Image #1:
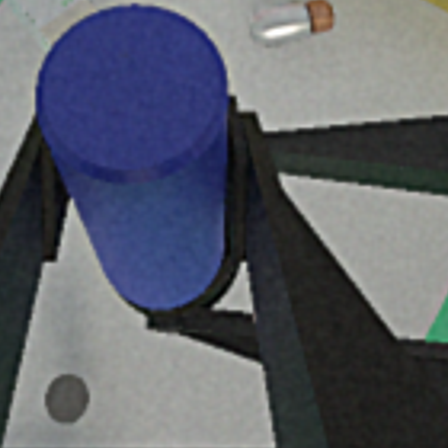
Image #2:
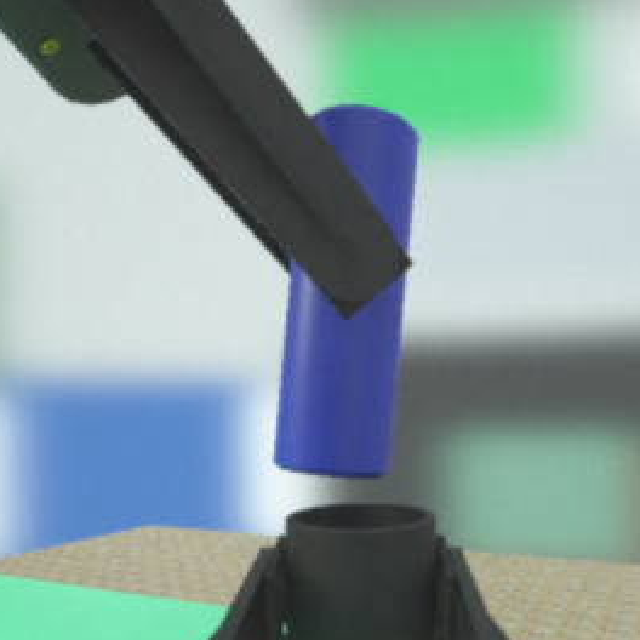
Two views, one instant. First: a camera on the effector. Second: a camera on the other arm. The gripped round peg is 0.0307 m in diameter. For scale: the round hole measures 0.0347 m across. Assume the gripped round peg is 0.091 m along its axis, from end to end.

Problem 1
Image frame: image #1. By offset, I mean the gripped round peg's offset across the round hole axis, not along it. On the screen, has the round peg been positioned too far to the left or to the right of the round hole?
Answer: It has been positioned too far to the left.
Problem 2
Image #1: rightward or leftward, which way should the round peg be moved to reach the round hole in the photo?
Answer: rightward
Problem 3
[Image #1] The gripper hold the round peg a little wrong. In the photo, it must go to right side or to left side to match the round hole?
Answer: Right side
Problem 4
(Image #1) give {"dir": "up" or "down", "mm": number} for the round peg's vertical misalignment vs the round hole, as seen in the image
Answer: {"dir": "down", "mm": 8}
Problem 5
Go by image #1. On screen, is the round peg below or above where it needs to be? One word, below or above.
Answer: below
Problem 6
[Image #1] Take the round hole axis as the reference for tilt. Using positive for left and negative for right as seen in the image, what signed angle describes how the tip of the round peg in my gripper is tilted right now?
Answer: -2°
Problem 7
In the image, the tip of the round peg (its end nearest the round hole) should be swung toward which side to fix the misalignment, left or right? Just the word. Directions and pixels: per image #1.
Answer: left
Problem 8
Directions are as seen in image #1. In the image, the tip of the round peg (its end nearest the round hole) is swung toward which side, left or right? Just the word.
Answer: right
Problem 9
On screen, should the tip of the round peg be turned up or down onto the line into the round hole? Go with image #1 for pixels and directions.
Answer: up
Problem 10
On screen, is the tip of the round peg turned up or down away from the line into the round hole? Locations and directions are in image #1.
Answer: down
